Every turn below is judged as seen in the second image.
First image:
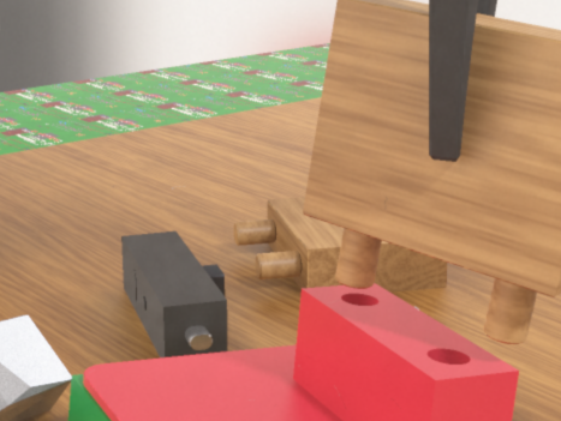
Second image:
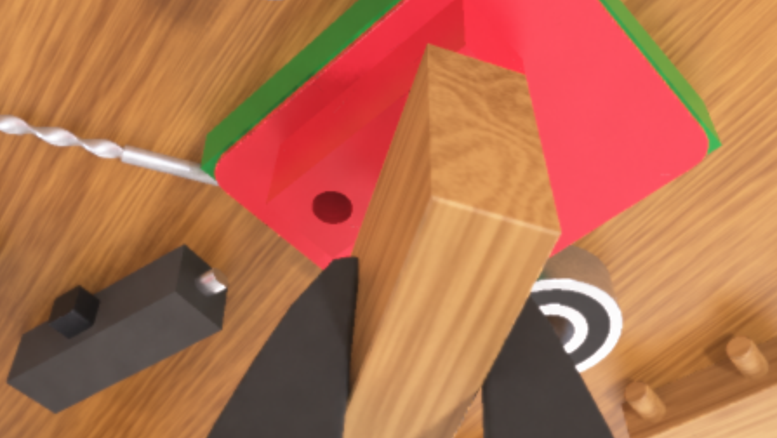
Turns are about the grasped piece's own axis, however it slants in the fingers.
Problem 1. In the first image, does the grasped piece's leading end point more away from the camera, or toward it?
away
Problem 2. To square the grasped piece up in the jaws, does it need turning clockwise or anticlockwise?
anticlockwise
